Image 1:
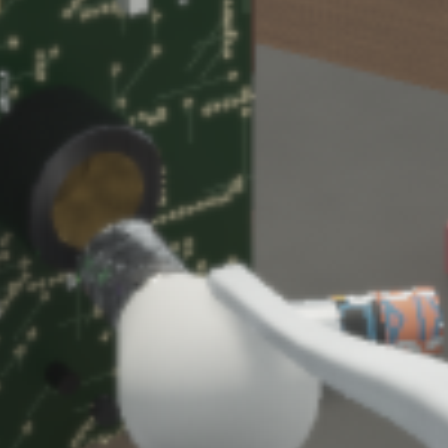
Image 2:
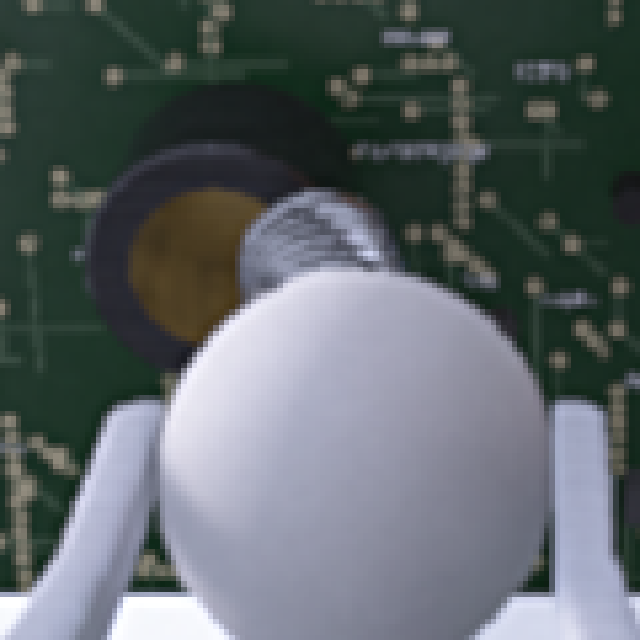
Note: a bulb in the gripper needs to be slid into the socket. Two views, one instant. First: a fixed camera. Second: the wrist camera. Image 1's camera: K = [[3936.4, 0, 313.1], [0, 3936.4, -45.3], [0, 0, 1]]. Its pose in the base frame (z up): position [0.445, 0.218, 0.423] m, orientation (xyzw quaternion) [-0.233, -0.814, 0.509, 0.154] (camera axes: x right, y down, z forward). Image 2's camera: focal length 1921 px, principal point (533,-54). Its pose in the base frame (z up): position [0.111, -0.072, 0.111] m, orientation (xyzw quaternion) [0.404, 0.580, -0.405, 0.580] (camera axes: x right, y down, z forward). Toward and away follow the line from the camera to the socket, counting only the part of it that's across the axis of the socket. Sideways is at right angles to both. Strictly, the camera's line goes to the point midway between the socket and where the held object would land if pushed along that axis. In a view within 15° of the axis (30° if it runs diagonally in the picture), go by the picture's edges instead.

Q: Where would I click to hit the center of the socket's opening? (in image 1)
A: (97,200)
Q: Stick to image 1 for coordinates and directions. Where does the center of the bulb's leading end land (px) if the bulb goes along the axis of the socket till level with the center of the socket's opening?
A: (109,250)
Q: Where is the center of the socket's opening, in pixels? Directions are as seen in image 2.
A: (217,269)
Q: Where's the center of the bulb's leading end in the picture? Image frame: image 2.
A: (317,257)
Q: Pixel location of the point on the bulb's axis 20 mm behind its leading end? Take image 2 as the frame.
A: (341,385)
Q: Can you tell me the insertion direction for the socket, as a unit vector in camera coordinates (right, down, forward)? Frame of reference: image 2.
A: [0.00, -0.31, 0.95]
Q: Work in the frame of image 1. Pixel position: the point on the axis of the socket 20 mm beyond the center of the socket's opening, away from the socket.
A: (171,257)
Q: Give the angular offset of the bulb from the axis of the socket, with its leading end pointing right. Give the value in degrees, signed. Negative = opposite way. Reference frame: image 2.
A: -12
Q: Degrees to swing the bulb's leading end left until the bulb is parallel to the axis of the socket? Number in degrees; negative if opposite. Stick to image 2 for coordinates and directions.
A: -12
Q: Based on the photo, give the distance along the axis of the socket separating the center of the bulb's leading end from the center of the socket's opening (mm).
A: 1.5
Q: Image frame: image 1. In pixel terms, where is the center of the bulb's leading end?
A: (115,254)
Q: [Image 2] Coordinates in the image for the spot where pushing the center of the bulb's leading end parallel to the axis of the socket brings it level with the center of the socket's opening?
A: (319,249)
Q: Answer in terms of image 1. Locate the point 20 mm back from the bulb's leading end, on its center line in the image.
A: (180,337)
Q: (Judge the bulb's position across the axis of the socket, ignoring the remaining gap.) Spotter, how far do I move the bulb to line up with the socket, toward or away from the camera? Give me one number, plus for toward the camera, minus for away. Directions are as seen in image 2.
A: -4.5 mm
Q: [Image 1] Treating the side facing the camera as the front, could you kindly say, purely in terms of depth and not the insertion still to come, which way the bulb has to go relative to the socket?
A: Toward the front
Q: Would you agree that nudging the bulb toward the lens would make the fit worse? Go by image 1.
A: No
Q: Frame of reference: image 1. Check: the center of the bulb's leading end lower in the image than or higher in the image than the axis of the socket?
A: lower
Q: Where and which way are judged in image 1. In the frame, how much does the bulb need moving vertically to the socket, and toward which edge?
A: 4.7 mm, toward the top edge
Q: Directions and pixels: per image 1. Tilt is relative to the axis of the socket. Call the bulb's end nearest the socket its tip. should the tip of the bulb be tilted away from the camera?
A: yes
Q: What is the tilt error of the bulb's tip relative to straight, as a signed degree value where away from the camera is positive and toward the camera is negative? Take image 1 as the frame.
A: -7°
